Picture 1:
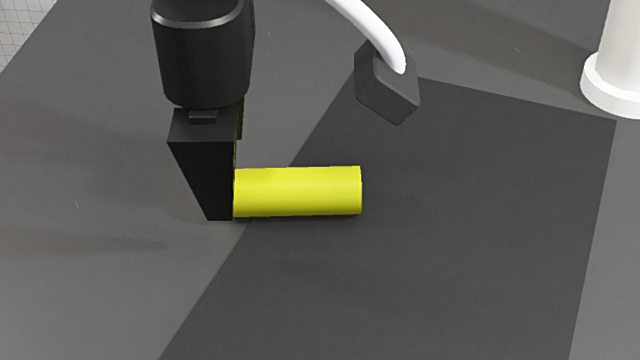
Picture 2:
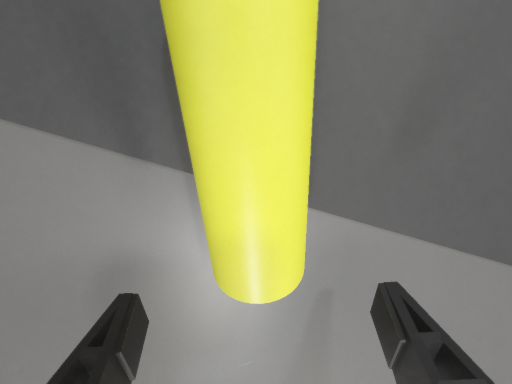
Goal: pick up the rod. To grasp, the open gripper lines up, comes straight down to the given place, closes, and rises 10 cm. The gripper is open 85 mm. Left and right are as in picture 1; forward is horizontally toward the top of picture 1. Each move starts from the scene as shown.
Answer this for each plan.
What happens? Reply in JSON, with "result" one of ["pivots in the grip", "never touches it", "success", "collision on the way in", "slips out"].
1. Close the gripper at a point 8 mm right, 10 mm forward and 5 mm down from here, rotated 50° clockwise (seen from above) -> {"result": "slips out"}
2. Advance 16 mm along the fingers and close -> {"result": "success"}
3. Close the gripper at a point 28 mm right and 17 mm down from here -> {"result": "success"}
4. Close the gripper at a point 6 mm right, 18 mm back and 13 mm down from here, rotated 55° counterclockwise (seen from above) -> {"result": "slips out"}
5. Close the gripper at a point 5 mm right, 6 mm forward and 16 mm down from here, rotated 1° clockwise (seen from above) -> {"result": "success"}
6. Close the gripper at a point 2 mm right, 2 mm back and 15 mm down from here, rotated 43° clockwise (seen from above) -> {"result": "slips out"}
